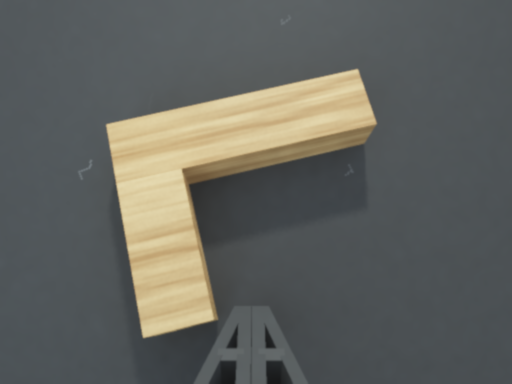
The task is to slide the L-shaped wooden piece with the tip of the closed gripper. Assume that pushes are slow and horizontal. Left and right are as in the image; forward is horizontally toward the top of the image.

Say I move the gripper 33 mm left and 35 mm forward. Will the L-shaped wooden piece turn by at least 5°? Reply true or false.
true
